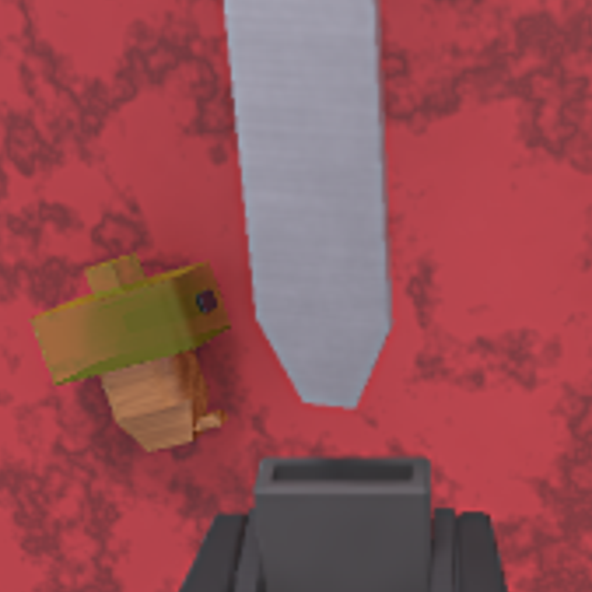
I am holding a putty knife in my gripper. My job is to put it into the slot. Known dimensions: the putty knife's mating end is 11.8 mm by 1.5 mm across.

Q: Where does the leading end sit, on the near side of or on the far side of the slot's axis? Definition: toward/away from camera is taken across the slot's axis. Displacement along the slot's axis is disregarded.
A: Near side

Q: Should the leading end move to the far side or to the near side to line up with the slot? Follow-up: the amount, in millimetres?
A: Far side, 5.4 mm

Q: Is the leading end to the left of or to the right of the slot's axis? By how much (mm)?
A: Left, 0.7 mm

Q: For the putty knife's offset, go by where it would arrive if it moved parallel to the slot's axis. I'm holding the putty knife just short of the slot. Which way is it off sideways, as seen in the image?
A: Left.

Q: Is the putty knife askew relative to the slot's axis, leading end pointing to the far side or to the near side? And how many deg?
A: 0°

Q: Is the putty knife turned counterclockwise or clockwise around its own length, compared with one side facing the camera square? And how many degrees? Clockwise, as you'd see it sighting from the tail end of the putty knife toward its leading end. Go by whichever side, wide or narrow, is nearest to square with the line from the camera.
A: Clockwise, 21°

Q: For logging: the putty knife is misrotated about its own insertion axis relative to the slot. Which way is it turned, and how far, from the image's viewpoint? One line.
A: clockwise 13 degrees

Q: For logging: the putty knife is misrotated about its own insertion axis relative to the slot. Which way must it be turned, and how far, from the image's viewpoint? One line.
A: counterclockwise 13 degrees

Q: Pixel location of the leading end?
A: (330, 403)

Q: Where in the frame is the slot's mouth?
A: (342, 472)

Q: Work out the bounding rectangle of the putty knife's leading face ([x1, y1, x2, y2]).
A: [303, 398, 357, 408]

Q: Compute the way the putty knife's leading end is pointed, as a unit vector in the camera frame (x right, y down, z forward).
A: [0.02, 0.84, 0.54]

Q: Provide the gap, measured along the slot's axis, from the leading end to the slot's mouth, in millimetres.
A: 10.6 mm

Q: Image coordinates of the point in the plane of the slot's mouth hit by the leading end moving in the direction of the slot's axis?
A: (337, 503)
